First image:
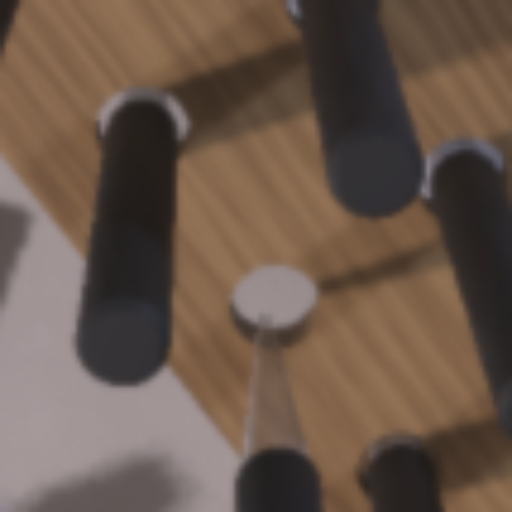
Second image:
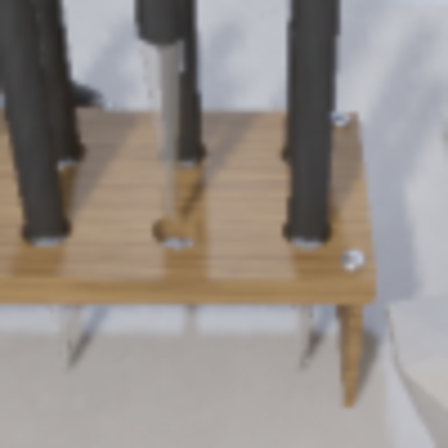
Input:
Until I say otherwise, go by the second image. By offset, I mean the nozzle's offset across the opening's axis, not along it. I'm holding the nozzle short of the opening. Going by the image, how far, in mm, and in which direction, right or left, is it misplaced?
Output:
1.3 mm, left
